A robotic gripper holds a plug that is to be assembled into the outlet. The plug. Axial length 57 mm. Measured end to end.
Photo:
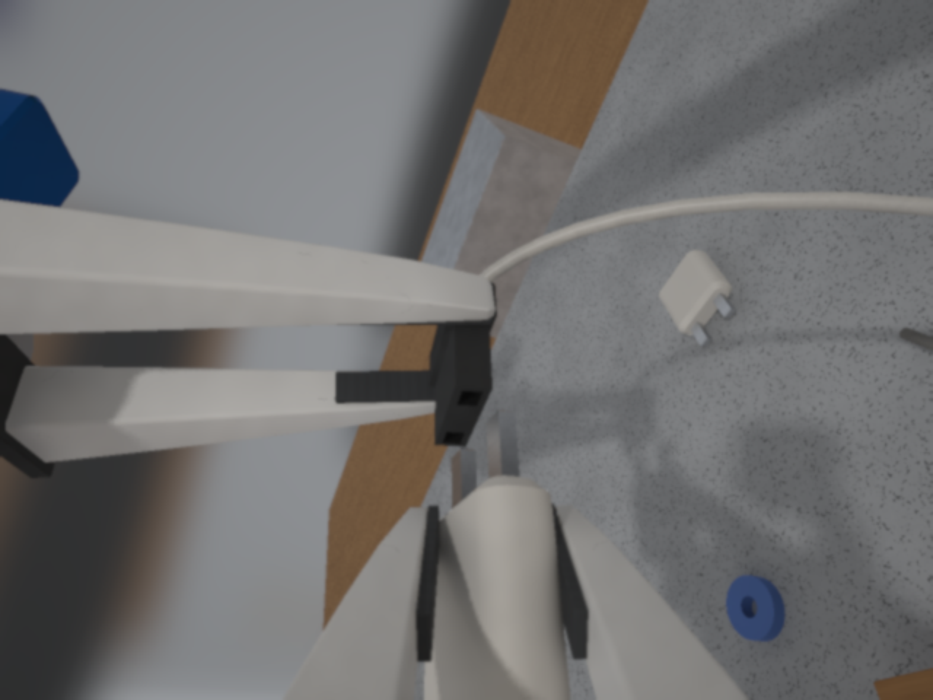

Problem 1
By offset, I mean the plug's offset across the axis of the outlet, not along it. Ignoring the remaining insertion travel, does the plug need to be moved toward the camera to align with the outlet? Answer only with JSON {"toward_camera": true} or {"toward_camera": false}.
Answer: {"toward_camera": false}
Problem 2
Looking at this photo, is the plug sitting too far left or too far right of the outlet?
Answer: It's sitting too far right.
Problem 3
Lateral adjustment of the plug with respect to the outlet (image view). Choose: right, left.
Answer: Left
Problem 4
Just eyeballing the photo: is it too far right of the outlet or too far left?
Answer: It's too far right.
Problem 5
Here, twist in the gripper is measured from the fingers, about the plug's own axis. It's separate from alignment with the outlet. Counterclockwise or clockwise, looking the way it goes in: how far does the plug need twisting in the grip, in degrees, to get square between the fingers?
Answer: counterclockwise, 22 degrees
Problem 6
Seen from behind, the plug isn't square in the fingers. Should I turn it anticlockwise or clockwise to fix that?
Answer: anticlockwise
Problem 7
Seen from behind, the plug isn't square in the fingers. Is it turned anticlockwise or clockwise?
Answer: clockwise
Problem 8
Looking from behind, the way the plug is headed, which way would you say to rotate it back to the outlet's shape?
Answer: Counterclockwise.
